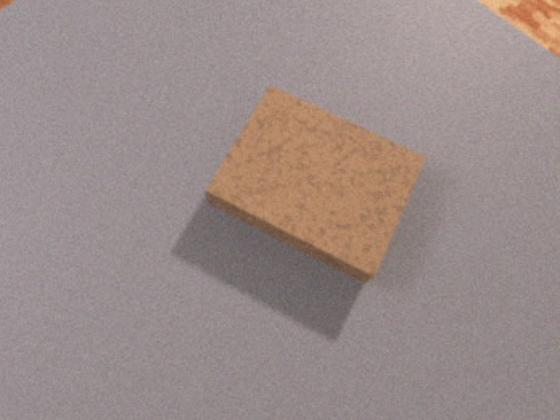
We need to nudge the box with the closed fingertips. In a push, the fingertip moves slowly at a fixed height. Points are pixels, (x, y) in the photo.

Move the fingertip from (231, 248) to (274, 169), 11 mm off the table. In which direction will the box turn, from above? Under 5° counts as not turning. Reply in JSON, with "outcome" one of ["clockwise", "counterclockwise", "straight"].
{"outcome": "clockwise"}

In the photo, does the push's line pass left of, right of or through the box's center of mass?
Left of it

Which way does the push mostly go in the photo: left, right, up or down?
up
